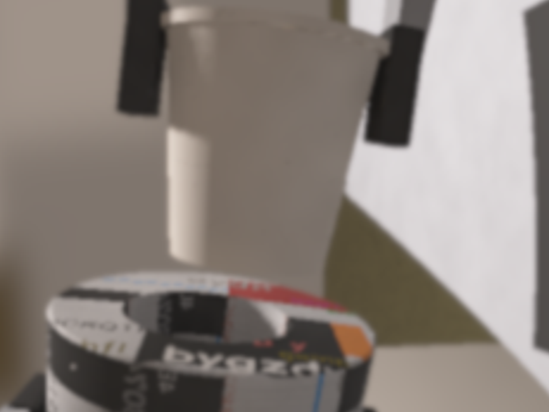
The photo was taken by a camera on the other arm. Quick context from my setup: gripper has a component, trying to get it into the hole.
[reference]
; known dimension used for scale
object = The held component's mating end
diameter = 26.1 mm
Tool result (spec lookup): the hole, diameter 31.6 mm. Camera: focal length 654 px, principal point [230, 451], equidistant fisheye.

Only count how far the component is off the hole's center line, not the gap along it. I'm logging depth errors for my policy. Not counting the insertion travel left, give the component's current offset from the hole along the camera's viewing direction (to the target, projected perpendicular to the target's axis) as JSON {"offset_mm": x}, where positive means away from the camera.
{"offset_mm": -5}
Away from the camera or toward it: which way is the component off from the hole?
toward
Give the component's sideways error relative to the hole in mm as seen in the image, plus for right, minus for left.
+6 mm
